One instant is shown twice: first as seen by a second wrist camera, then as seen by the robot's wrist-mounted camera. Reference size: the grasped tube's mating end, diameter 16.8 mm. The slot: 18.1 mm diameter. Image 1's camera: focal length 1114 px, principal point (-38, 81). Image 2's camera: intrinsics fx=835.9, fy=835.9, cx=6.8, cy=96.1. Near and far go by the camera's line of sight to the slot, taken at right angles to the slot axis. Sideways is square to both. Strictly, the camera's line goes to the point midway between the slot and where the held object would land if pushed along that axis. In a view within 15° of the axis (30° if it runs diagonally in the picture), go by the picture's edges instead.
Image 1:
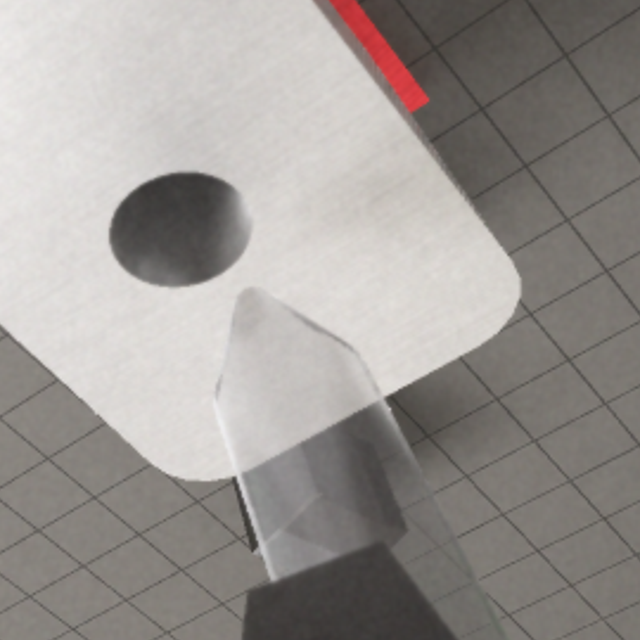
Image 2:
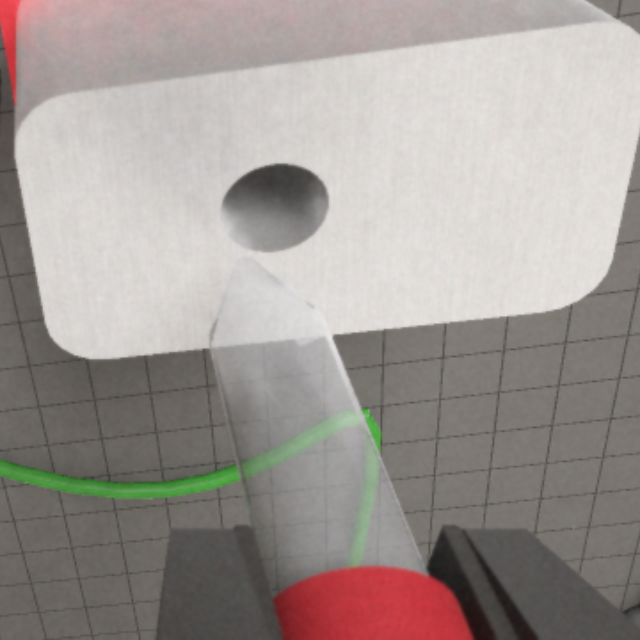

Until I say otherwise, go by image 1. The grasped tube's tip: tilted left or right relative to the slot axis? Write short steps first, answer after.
Tip at (252, 300)
30 mm back along its center line: (338, 503)
If it were straight, that would be at (322, 504)
The difference has a component of 15.4 px right
At about 10.62 px/mm, that's 15.4 / 10.62 = 1.5 mm
Its back end leans asin(1.5 / 30) = 3° that way, so its tip points left
Answer: left
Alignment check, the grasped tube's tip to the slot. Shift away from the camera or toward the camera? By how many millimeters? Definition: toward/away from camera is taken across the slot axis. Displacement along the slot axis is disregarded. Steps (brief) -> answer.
Image 1: tip at (252, 300), slot at (180, 231)
Image 2: tip at (245, 266), slot at (274, 209)
Let g be the gap along the axis, d the offset away from image 1's camera, and s the offset to the right in image 1
s ≈ 5.8 mm
In image 1 it looks 9.9 mm out along the axis: 0.62 g + 0.79 d - 0.03 s = 9.9
In image 2 it looks 6.6 mm out along the axis: 0.62 g - 0.5 d + 0.61 s = 6.6
Solving: g = 9.3 mm, d = 5.4 mm
Answer: 5.4 mm toward
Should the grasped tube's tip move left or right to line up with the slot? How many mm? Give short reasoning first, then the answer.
Tip at (252, 300), slot at (180, 231)
Gap along the axis ≈ 9.4 mm
Pushed straight in, it lands at (235, 251)
Its miss has a component of 46.6 px right
Scale that way ≈ 8.02 px/mm
Offset = 46.6 / 8.02 = 5.8 mm
Answer: 5.8 mm left
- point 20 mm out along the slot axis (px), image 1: (211, 340)
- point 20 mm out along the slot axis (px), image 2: (311, 288)
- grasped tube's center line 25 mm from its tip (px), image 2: (284, 392)
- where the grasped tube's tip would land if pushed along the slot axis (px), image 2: (232, 231)
